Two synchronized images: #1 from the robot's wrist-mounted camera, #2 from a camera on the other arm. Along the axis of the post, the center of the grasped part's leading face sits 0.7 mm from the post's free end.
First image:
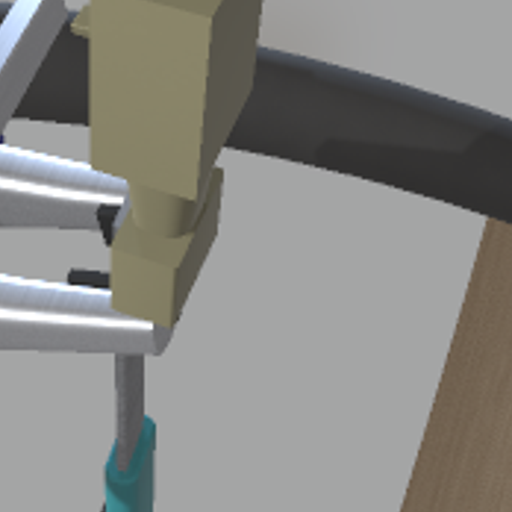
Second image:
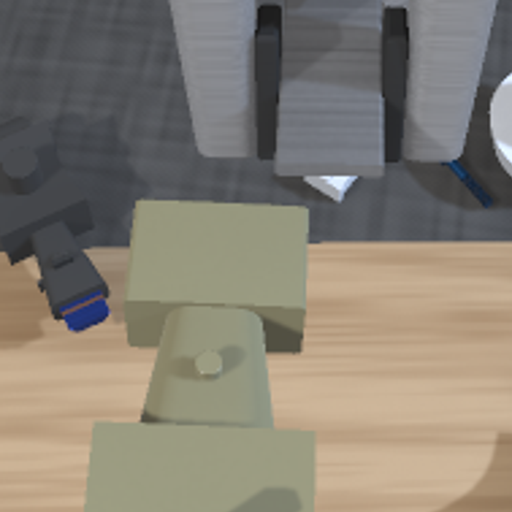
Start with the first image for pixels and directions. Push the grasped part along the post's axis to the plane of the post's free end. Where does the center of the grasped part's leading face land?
(164, 273)

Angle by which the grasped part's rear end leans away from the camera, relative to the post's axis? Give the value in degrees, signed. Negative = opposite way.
0

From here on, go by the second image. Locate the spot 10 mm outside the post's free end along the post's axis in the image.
(327, 251)

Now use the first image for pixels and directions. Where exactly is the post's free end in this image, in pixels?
(130, 199)

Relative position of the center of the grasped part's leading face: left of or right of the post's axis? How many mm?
right, 5 mm

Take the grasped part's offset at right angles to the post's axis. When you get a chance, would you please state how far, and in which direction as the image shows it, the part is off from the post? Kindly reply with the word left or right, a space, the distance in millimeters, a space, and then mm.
right 5 mm

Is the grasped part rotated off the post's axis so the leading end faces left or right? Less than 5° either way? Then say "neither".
neither

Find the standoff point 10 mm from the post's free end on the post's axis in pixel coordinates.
(131, 149)

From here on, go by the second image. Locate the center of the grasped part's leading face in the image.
(222, 226)

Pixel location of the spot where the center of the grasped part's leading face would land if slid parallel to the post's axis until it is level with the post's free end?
(222, 220)

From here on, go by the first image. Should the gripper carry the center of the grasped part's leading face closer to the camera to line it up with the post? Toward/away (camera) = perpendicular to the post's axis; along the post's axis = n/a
no

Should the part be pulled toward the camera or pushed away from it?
pushed

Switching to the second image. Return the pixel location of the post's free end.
(329, 170)

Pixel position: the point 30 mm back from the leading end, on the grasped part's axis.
(203, 490)

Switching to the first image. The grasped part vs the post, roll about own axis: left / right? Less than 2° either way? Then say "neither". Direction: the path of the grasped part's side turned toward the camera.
left

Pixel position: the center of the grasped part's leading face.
(165, 270)

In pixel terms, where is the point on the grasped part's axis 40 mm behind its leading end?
(179, 39)

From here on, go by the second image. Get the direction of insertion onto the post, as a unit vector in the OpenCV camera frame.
[0.00, -0.90, 0.44]
